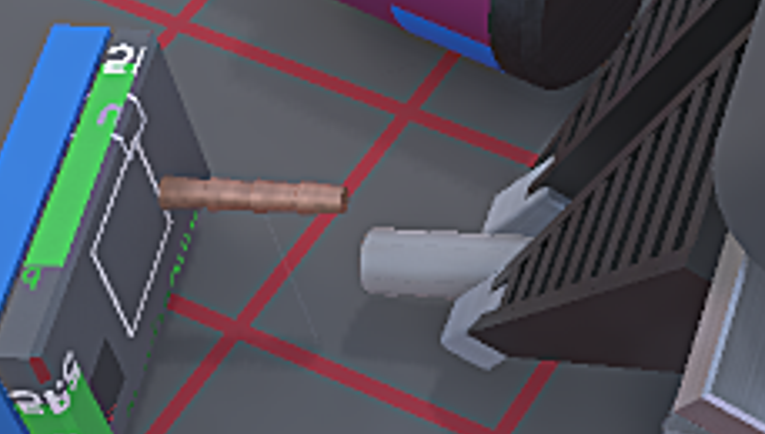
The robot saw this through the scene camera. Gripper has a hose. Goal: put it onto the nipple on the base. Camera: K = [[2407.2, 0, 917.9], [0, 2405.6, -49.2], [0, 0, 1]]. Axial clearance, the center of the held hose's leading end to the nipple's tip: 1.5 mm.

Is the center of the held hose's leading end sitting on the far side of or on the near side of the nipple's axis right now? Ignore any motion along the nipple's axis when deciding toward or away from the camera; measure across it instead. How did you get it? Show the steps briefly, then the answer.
Leading end at (370,260), nipple at (344,199)
Gap along the axis ≈ 1.5 mm
Pushed straight on, it lands at (359,260)
Its miss has a component of 19.4 px to the far side
Scale that way ≈ 2.16 px/mm
Offset = 19.4 / 2.16 = 9.0 mm
So: far side
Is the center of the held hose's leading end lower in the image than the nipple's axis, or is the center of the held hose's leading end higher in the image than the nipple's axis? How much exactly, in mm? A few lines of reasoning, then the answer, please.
Leading end at (370,260), nipple at (344,199)
Gap along the axis ≈ 1.5 mm
Pushed straight on, it lands at (359,260)
Its miss has a component of 59.9 px toward the bottom of the picture
Scale that way ≈ 7.46 px/mm
Offset = 59.9 / 7.46 = 8.0 mm
So: lower, 8.0 mm
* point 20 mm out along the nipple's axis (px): (492,205)
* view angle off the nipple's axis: 73°
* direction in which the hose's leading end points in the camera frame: [-0.99, -0.03, 0.15]
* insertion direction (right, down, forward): [-1.00, -0.03, 0.06]
